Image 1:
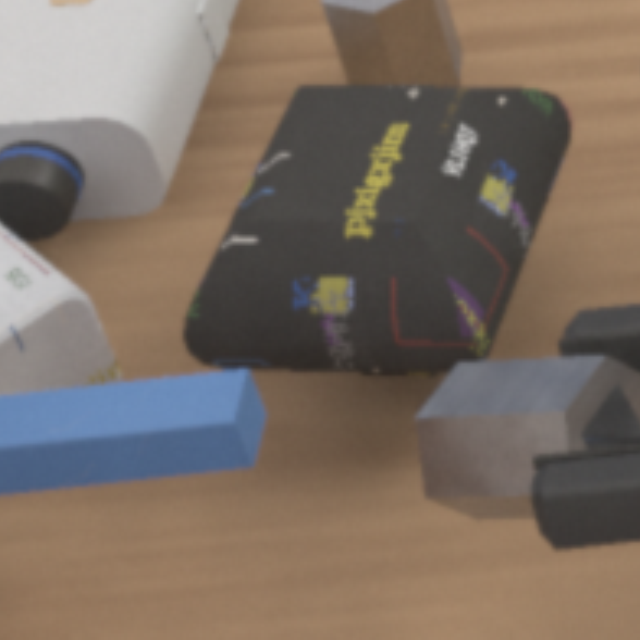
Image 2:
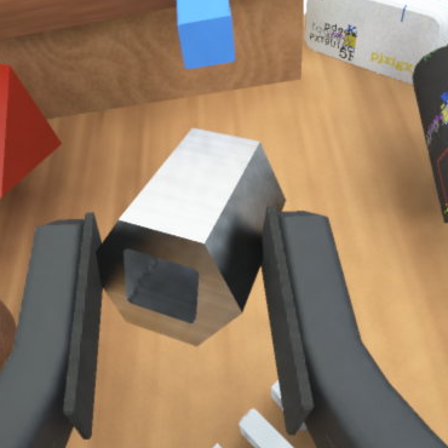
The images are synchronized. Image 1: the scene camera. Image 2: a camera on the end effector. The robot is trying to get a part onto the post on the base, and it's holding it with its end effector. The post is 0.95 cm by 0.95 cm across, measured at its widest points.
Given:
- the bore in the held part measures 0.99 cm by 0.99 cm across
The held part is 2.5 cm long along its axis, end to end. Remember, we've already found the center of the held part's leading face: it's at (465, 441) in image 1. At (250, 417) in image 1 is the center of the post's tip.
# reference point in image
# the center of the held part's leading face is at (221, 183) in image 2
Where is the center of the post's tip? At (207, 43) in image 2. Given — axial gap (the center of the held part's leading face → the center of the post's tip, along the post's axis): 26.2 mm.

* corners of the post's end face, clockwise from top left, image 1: (247, 366), (266, 414), (253, 469), (233, 421)
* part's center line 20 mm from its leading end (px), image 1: (584, 436)
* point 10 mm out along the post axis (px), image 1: (327, 409)
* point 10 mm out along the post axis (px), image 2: (211, 78)
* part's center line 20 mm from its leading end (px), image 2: (175, 262)
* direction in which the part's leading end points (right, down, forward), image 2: [0.40, -0.56, 0.73]
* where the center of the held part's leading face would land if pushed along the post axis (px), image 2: (210, 82)
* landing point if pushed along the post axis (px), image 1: (267, 463)
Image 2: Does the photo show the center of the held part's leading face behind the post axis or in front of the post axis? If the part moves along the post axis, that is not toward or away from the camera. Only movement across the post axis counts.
behind
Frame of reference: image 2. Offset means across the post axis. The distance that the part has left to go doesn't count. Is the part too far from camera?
Yes
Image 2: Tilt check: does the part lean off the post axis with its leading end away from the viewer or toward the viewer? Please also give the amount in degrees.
away, 18.4 degrees
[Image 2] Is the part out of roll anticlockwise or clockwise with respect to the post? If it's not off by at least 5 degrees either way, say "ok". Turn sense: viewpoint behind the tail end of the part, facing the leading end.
clockwise
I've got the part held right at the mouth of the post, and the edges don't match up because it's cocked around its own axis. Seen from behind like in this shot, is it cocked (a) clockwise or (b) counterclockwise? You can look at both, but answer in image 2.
a
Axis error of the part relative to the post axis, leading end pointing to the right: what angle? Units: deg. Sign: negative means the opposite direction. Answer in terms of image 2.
21.0
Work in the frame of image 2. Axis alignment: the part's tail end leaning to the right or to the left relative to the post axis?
left
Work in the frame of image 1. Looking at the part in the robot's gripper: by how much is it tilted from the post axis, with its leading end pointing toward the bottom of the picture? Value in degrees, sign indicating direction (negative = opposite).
-3.0
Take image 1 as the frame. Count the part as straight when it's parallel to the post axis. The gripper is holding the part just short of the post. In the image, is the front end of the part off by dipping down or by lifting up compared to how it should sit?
up
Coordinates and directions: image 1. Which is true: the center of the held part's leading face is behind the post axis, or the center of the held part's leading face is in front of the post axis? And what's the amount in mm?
behind, 6 mm
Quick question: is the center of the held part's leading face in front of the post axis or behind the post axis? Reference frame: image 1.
behind
